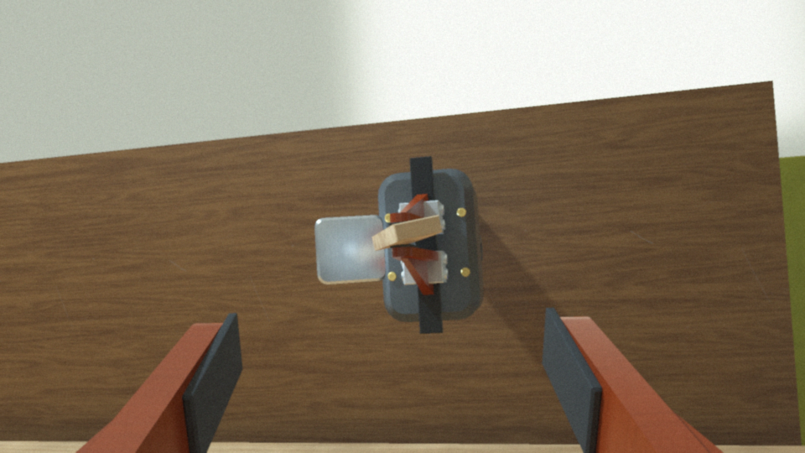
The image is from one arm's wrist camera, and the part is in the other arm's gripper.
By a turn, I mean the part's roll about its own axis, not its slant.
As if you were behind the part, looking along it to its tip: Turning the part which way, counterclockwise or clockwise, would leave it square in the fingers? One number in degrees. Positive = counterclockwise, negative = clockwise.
+10

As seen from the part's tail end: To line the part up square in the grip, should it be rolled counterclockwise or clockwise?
Counterclockwise
